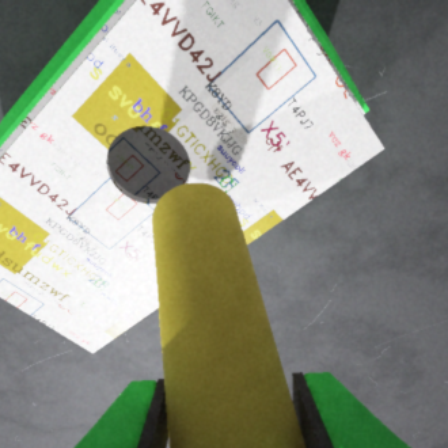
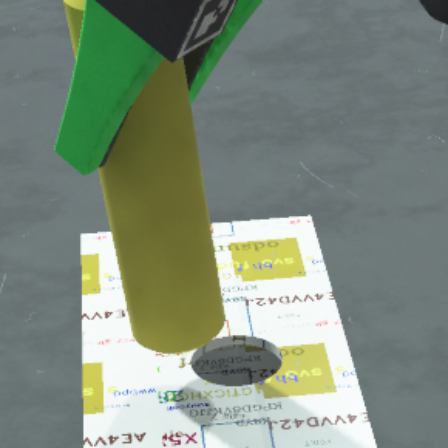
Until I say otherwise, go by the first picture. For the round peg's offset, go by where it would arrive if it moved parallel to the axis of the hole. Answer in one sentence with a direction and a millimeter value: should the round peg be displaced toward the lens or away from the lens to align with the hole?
It should be displaced 5.5 mm toward the lens.
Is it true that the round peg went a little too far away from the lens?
Yes
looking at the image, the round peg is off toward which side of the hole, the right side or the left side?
the right side
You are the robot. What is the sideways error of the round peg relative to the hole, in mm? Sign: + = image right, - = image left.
+13.3 mm
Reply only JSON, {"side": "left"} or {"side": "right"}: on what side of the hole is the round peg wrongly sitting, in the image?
{"side": "right"}
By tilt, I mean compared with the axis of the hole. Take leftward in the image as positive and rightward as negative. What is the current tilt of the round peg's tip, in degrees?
6.9°
